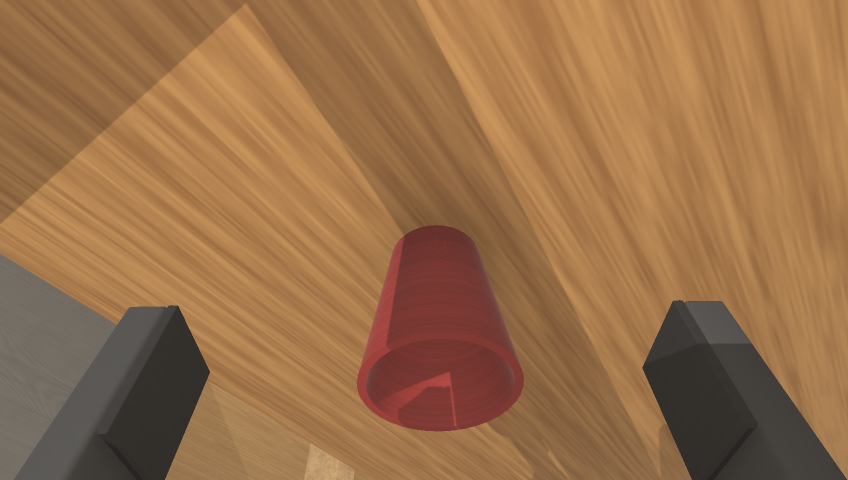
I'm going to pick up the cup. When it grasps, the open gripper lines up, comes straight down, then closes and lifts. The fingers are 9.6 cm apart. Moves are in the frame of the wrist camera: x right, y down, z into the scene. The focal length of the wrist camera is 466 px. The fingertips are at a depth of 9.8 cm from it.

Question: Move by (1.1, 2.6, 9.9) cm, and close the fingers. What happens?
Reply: It's held firmly, and lifts cleanly.

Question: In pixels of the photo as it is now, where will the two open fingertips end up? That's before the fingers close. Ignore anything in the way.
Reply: (336, 352) and (564, 349)

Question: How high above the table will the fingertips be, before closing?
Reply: 5.8 cm

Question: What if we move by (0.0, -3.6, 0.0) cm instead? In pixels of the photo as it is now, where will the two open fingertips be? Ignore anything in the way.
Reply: (196, 167) and (655, 162)

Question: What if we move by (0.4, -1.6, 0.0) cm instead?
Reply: (216, 264) and (674, 259)

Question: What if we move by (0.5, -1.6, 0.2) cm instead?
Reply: (224, 261) and (672, 256)

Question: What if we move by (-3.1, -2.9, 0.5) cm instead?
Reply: (64, 204) and (502, 199)
